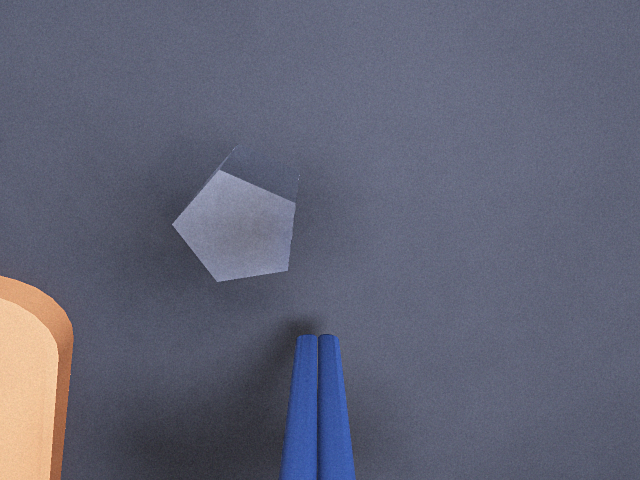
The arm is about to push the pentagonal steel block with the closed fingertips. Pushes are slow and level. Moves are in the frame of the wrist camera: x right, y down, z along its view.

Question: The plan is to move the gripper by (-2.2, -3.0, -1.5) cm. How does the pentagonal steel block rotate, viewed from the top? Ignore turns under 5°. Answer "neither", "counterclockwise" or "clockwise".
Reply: clockwise

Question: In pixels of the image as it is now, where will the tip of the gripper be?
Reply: (243, 255)

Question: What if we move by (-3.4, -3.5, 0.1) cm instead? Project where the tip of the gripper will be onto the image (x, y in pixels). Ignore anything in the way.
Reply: (216, 238)

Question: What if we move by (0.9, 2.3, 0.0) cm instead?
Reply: (344, 411)

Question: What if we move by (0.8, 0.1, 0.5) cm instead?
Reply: (341, 342)

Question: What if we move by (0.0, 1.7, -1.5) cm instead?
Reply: (317, 412)

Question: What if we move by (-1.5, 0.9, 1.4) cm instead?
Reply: (277, 356)
